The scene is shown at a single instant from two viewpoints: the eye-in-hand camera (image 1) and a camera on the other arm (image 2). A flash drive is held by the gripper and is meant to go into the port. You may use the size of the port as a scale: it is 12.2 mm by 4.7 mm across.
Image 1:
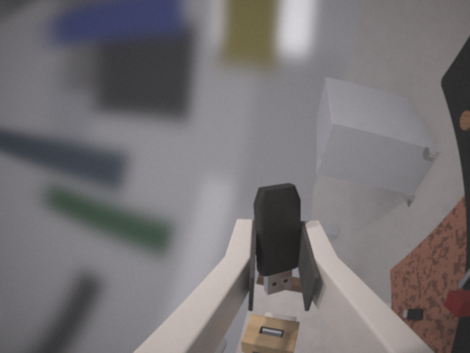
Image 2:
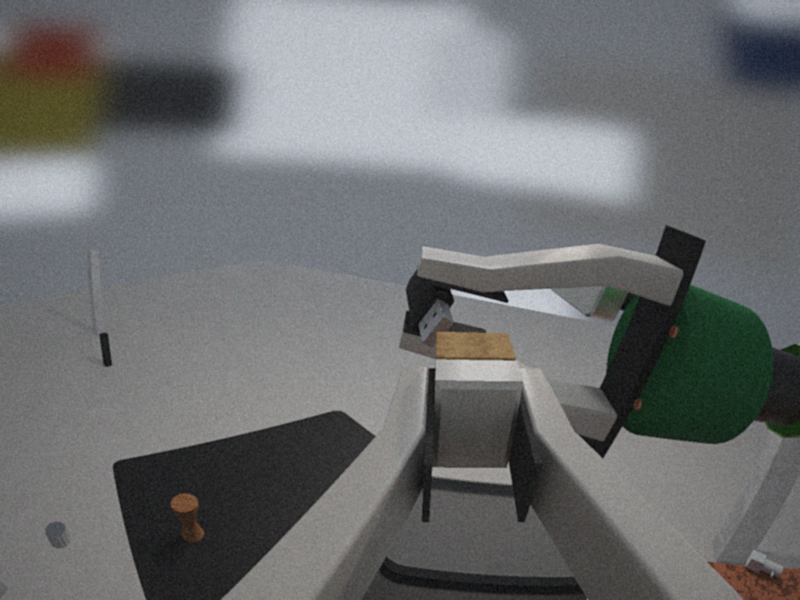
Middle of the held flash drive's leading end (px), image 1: [277, 289]
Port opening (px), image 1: [271, 331]
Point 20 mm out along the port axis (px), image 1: [274, 309]
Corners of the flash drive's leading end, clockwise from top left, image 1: [263, 289], [287, 283], [291, 288], [267, 295]
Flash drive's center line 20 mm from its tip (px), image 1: [278, 252]
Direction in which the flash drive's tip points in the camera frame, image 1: [0.08, 0.97, 0.21]
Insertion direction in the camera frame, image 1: [0.05, 0.93, 0.37]
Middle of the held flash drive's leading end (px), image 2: [438, 332]
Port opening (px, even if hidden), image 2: [469, 374]
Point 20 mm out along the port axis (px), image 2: [465, 340]
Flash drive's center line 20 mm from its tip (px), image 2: [430, 304]
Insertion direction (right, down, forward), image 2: [-0.09, 0.38, -0.92]
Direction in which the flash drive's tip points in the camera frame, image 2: [0.06, 0.45, -0.89]
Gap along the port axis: 24.3 mm
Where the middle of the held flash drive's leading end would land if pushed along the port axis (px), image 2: [437, 372]
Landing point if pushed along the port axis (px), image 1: [274, 318]

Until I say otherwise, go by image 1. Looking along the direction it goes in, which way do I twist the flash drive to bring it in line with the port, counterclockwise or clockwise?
Twist it 34° clockwise.

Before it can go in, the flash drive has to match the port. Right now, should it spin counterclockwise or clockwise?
clockwise

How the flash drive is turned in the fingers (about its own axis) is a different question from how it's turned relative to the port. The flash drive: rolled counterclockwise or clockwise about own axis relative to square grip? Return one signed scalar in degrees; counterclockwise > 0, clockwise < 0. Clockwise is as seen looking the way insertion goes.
20

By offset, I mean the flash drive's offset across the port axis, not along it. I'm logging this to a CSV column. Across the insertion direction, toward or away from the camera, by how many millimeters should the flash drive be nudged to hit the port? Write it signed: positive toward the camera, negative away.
8.6

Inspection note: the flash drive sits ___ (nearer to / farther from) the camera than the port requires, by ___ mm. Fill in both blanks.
Farther from, 8.6 mm

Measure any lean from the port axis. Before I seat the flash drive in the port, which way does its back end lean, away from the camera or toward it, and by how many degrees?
Away from the camera, by 9 degrees.

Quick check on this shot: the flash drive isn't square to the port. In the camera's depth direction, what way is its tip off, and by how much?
Toward the camera, 9°

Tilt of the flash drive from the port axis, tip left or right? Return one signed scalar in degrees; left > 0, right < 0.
-3

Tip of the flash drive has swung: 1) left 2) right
2

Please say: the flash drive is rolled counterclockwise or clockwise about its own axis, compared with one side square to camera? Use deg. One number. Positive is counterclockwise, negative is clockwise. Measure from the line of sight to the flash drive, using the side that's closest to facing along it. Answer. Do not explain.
24

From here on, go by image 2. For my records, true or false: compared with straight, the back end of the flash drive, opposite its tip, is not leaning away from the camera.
True

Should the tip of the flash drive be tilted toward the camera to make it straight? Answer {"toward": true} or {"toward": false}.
{"toward": true}
